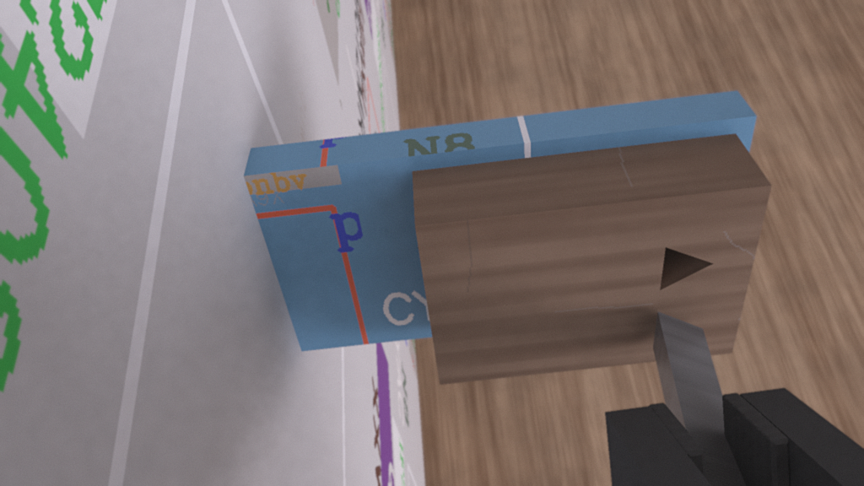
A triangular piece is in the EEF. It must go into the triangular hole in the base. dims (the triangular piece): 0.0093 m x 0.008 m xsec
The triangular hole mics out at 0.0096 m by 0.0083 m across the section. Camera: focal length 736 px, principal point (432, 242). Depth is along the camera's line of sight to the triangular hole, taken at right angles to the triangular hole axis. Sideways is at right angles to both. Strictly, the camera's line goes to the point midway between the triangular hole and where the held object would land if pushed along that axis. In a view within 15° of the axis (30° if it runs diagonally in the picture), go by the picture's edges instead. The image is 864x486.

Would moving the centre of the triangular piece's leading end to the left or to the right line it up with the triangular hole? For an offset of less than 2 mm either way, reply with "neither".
right
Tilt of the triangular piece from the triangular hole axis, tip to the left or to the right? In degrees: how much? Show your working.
Tip at (671, 329)
20 mm back along its center line: (695, 426)
If it were straight, that would be at (710, 425)
The difference has a component of 13.9 px to the left
At about 6.74 px/mm, that's 13.9 / 6.74 = 2.1 mm
Its back end leans asin(2.1 / 20) = 6° that way, so its tip points to the right
So: 6° right
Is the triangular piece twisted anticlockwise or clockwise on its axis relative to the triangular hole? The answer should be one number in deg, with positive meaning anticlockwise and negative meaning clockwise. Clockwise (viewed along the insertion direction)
0
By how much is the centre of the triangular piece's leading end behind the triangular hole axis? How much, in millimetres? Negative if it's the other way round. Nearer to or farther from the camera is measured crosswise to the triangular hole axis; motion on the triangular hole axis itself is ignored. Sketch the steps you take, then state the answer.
Tip at (671, 329), triangular hole at (679, 267)
Gap along the axis ≈ 1.8 mm
Pushed straight in, it lands at (668, 322)
Its miss has a component of 47.1 px away from the viewer
Scale that way ≈ 3.99 px/mm
Offset = 47.1 / 3.99 = 11.8 mm
So: +11.8
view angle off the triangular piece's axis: 49°
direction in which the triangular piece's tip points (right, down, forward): [0.06, -0.65, 0.75]
